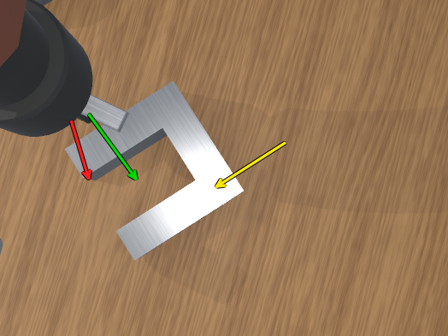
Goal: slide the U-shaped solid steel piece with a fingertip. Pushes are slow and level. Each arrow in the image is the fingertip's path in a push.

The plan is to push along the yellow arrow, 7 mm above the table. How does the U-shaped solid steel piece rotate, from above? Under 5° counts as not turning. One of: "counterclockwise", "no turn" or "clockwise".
clockwise
